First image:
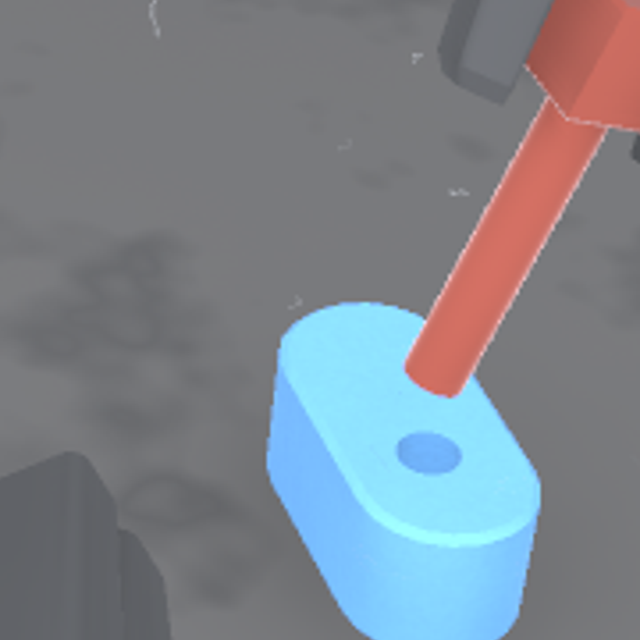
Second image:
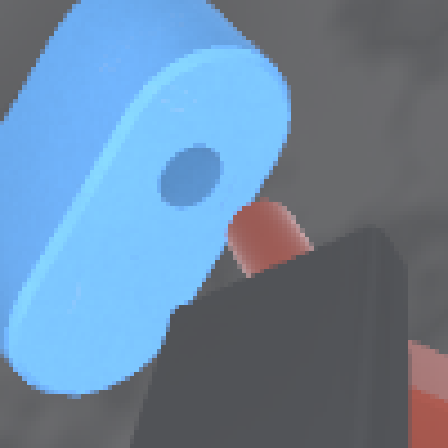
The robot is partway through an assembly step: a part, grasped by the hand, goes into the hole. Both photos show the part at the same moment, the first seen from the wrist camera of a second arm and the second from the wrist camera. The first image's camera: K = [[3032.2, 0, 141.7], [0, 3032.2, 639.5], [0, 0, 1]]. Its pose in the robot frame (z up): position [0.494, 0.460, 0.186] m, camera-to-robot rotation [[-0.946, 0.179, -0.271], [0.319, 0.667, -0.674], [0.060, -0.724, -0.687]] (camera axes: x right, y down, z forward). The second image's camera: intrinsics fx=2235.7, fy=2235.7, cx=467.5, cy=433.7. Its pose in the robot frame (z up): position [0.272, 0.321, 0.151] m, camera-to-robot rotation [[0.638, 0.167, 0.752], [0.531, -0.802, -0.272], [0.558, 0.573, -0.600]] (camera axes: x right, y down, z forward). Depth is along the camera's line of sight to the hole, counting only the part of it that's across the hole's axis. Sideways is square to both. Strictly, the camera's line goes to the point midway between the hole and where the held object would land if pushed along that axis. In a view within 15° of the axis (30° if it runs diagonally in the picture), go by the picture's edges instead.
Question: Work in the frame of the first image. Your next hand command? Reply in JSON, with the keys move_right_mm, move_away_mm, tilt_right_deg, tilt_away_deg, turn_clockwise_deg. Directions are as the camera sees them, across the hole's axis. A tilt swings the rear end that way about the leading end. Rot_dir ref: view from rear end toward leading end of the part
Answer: {"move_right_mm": 0.7, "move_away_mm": 1.1, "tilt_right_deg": -17, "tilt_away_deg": -9, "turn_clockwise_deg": 0}
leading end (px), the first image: [432, 376]
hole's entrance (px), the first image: [428, 453]
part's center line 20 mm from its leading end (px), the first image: [536, 188]
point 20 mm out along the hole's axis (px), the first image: [458, 271]
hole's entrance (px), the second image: [190, 177]
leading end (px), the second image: [261, 232]
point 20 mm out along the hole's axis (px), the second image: [314, 305]
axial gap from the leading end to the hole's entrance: 9 mm
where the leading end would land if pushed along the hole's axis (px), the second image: [204, 174]
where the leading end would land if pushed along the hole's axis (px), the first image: [419, 460]
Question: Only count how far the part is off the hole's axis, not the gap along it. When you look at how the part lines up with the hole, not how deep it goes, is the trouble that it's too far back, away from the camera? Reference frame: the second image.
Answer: Yes
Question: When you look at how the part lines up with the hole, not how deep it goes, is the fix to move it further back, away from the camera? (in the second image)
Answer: No
